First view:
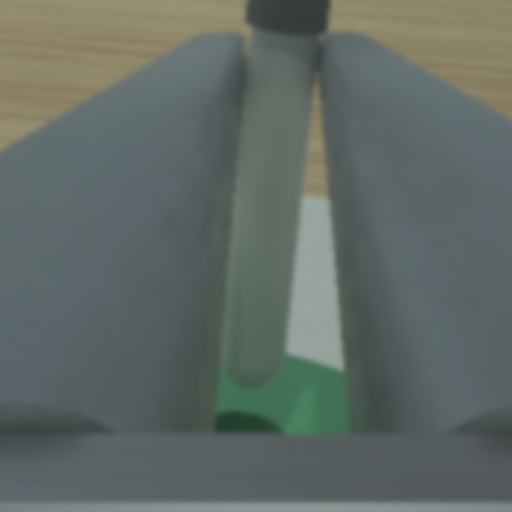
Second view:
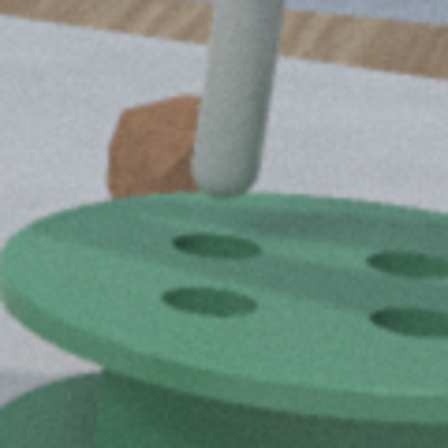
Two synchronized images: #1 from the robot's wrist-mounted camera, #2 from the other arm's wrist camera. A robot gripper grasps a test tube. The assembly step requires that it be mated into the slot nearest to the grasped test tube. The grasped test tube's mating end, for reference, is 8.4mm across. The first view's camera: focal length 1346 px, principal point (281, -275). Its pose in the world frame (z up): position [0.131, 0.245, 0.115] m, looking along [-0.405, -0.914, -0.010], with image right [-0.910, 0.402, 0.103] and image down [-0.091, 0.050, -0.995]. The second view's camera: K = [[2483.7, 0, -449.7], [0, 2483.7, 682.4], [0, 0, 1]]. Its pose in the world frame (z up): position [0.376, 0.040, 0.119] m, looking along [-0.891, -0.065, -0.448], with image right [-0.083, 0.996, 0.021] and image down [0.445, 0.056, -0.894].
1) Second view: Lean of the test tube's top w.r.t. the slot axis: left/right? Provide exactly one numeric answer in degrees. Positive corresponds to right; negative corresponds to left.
0
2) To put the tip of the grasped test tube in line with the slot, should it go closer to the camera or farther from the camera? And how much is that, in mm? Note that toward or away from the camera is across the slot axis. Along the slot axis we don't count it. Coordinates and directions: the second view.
Closer, 0.2 mm
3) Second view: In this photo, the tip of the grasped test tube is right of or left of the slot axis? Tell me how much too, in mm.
Left, 0.3 mm
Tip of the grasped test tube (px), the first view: (247, 384)
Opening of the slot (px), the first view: (241, 436)
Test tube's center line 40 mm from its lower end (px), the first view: (283, 52)
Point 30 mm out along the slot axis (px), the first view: (266, 186)
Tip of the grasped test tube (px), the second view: (221, 198)
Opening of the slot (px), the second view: (217, 246)
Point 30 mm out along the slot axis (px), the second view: (251, 6)
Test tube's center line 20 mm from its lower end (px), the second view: (245, 38)
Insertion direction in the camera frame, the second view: [-0.02, 0.89, 0.45]
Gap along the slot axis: 6.1 mm
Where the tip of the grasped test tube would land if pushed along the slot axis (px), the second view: (214, 245)
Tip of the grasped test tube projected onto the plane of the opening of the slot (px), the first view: (242, 435)
